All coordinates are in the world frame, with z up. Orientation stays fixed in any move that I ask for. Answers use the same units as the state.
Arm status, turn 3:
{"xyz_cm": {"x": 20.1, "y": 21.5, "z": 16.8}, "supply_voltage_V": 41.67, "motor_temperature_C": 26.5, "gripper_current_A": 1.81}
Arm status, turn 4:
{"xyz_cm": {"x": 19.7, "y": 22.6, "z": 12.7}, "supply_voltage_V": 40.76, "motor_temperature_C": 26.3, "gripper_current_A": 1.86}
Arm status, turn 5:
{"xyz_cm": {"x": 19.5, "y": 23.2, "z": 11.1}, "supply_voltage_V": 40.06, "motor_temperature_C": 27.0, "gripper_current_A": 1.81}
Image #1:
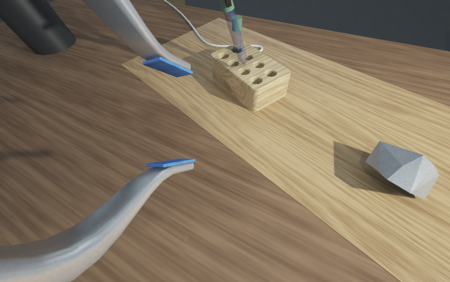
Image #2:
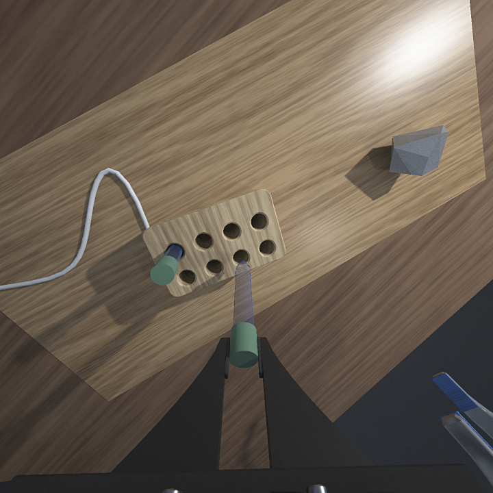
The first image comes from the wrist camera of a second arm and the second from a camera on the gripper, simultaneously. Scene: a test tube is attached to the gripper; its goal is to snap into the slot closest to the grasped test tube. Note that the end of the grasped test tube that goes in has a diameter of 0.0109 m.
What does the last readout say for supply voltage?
40.06 V

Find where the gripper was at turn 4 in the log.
{"x": 19.7, "y": 22.6, "z": 12.7}
